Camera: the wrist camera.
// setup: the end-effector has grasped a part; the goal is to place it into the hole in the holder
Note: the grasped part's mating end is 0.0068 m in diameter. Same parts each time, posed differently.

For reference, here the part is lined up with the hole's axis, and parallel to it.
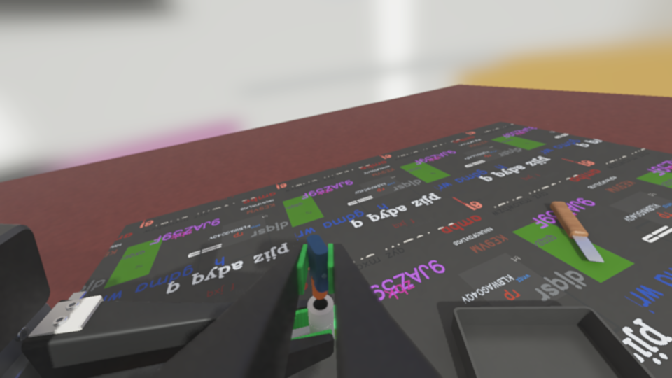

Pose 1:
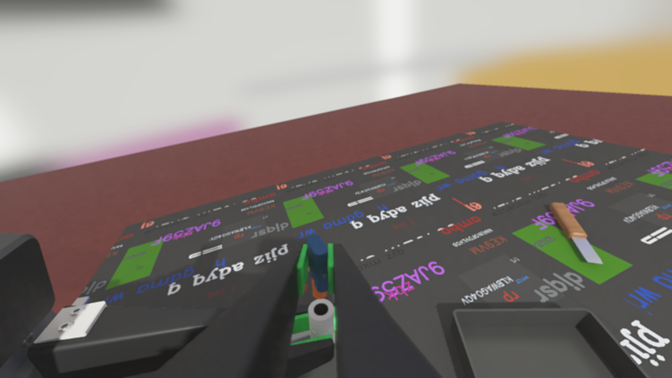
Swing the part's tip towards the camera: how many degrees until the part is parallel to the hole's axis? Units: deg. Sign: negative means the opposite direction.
0

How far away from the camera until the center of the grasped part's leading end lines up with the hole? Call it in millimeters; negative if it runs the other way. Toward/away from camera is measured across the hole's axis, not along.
0

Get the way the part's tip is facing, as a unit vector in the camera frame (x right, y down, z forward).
[0.01, 0.90, 0.43]

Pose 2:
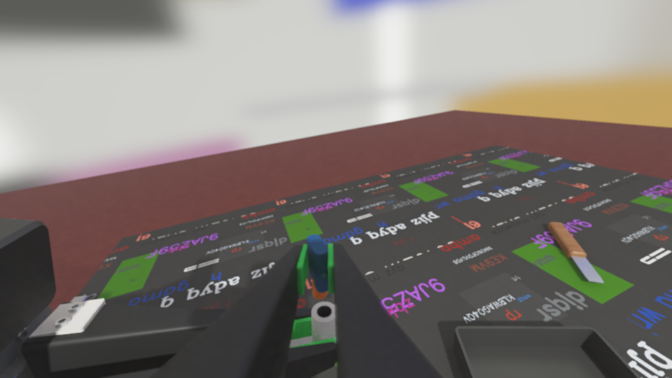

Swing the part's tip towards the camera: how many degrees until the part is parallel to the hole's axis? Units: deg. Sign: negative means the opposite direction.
5

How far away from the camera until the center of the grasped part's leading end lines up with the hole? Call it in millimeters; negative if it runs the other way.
-1

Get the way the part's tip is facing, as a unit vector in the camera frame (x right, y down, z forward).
[0.01, 0.90, 0.43]

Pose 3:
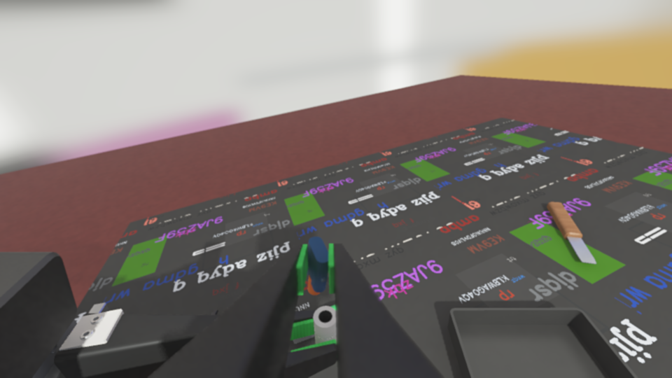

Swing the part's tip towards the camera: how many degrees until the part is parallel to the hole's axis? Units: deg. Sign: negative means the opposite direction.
9

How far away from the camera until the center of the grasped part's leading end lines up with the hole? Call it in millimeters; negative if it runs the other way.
-1

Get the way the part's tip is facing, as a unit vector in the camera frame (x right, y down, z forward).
[-0.12, 0.81, 0.58]

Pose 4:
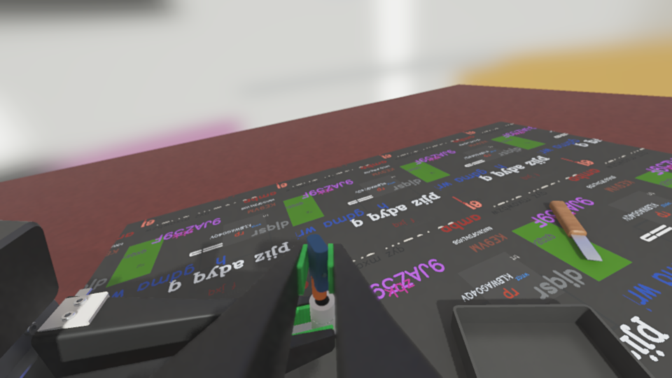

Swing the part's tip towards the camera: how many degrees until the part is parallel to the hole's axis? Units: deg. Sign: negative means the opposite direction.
-2

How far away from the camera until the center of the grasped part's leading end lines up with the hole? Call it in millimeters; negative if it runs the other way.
3

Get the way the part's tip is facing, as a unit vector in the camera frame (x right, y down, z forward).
[0.01, 0.92, 0.39]

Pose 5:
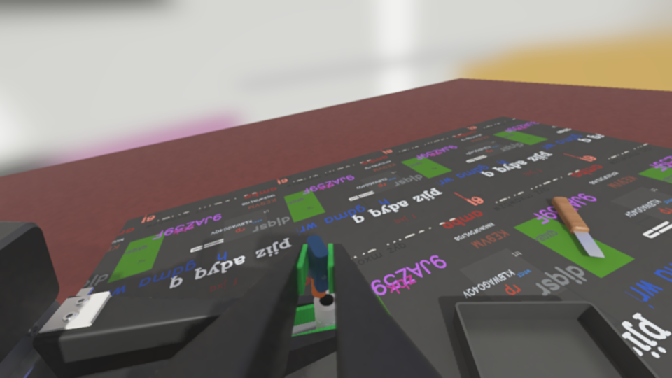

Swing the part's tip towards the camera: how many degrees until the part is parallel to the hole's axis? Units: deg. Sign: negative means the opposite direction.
3

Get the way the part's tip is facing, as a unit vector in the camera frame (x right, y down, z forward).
[-0.01, 0.87, 0.48]
